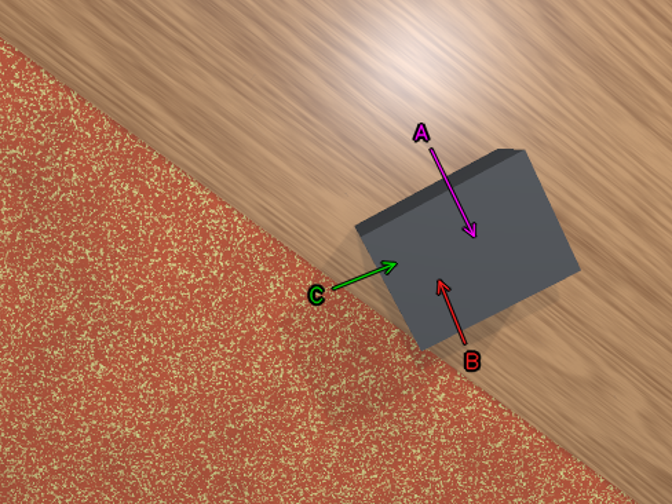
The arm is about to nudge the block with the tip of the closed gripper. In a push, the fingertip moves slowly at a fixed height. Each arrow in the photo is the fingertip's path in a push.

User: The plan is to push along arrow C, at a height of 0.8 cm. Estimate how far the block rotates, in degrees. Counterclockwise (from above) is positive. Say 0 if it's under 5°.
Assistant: 0
